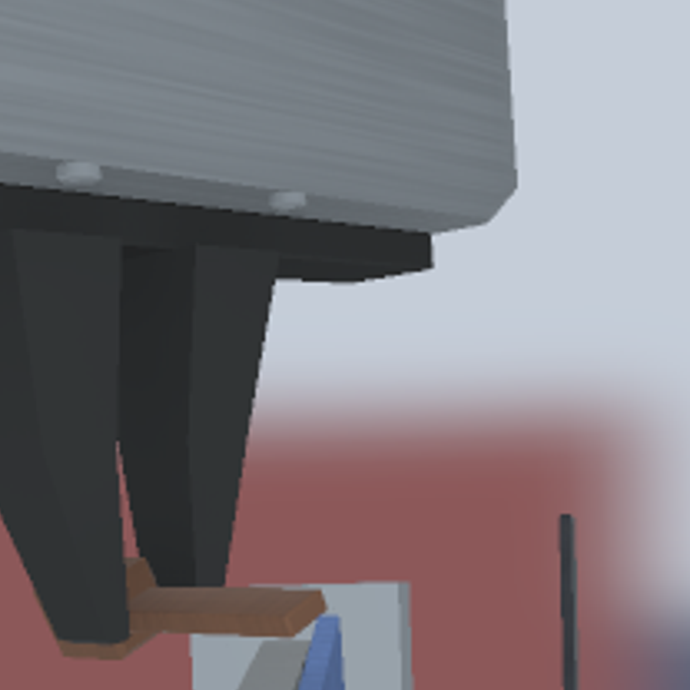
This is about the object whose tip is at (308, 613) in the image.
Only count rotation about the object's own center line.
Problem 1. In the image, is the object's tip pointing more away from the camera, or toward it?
toward
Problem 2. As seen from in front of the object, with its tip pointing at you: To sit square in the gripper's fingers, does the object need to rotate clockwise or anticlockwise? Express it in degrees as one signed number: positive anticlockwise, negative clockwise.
-20
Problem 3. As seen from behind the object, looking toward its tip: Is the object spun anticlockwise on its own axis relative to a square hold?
no
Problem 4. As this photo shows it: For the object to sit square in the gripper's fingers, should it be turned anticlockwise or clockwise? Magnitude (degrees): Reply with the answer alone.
20 deg clockwise
